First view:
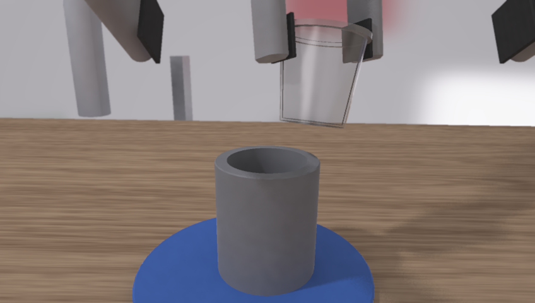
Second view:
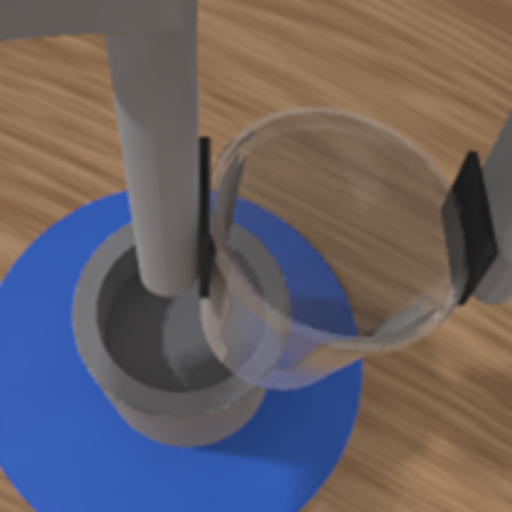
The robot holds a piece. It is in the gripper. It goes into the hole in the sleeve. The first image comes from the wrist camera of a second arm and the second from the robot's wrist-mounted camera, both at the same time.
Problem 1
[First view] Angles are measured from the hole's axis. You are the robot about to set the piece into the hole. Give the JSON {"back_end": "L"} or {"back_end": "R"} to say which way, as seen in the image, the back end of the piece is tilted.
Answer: {"back_end": "R"}

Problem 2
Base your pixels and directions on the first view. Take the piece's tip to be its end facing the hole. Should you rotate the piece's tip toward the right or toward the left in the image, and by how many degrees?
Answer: Toward the right, 5.4°

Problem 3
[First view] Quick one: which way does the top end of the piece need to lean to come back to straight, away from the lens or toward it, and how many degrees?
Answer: Toward the lens, 9.7°

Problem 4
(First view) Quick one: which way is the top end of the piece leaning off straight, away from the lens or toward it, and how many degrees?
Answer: Away from the lens, 9.7°

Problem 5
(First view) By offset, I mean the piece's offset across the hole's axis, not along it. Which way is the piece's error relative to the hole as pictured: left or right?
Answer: Right

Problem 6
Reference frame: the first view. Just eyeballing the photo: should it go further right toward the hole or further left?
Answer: It should go further left.

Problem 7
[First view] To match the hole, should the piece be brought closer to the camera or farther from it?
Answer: Closer

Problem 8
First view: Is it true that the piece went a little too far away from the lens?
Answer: Yes

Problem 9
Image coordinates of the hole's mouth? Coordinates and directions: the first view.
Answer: [267, 159]

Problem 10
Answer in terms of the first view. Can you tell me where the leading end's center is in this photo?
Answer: [311, 123]

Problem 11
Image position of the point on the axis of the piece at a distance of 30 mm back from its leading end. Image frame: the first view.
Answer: [321, 47]

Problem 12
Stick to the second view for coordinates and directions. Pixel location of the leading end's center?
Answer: [276, 316]

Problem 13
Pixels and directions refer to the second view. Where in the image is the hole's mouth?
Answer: [180, 309]

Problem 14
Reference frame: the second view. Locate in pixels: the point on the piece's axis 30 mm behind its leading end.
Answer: [332, 238]

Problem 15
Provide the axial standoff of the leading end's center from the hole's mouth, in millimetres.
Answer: 14 mm

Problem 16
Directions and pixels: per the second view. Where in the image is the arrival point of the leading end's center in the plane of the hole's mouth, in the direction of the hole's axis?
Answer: [269, 337]

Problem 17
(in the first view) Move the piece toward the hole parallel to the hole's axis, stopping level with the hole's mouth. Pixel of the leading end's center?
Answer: [309, 157]

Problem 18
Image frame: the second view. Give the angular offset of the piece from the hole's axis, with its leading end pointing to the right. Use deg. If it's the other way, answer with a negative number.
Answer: -9.1

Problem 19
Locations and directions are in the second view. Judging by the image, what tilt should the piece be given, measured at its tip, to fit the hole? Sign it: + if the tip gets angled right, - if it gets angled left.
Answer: 9.1°

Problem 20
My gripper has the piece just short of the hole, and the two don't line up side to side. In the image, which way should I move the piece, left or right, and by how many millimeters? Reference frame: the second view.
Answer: Left, 17 mm
